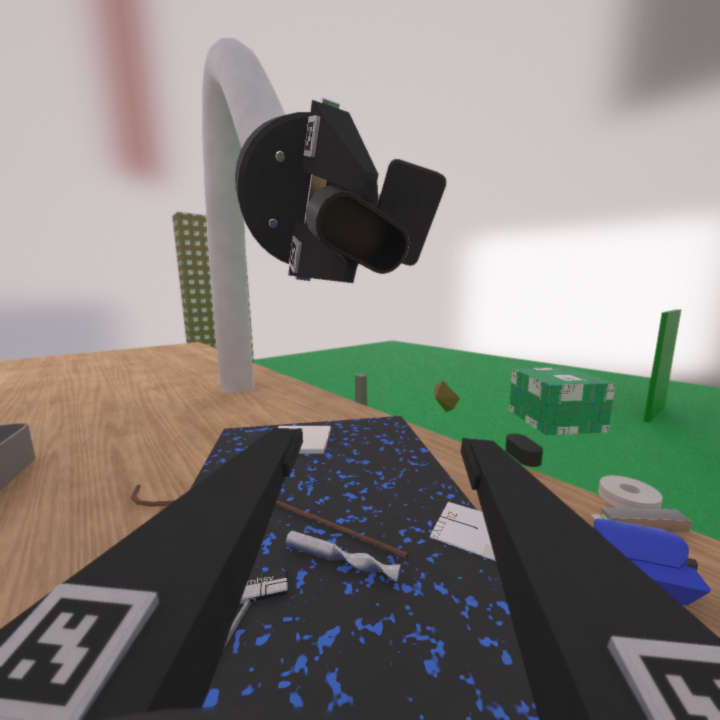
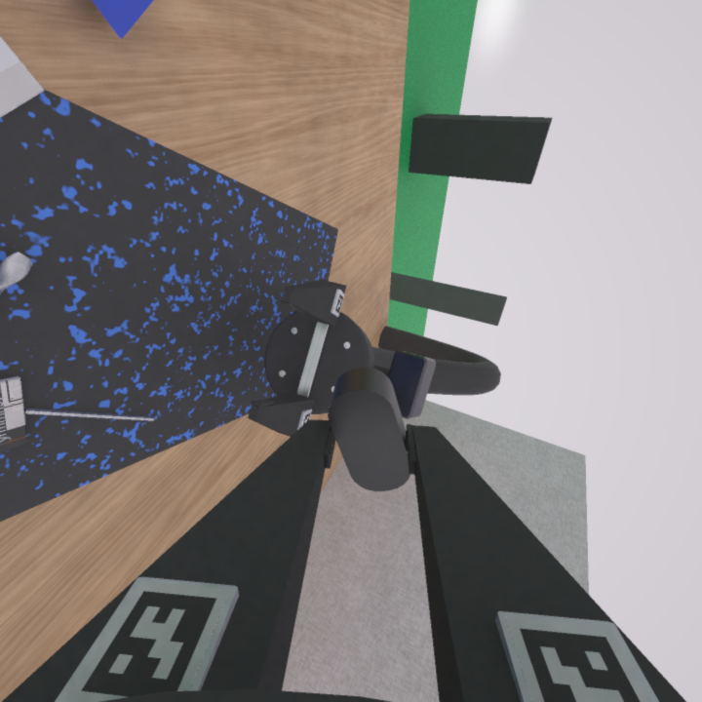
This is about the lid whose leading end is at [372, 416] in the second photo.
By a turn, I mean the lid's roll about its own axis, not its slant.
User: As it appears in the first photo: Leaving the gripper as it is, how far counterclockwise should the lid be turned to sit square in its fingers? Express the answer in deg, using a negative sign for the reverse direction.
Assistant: 18
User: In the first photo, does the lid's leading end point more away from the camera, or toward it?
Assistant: Toward
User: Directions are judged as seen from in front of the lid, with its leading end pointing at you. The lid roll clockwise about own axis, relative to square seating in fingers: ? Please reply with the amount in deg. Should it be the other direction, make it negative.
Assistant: 18
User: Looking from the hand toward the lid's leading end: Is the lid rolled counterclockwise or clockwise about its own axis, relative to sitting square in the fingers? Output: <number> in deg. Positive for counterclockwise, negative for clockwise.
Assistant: 18
